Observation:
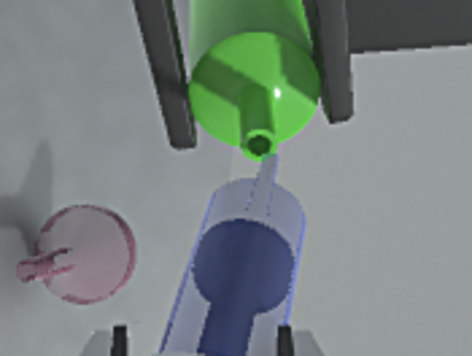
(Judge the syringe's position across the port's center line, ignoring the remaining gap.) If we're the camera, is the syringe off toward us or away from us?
away from us
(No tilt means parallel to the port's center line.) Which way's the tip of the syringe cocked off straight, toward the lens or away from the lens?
Away
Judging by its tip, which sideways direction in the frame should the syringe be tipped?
Left
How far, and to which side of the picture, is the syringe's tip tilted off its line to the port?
11° to the right
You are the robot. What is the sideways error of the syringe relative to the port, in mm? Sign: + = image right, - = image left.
+2 mm
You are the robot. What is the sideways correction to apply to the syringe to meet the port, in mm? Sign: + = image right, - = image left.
-2 mm
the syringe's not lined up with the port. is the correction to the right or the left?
to the left
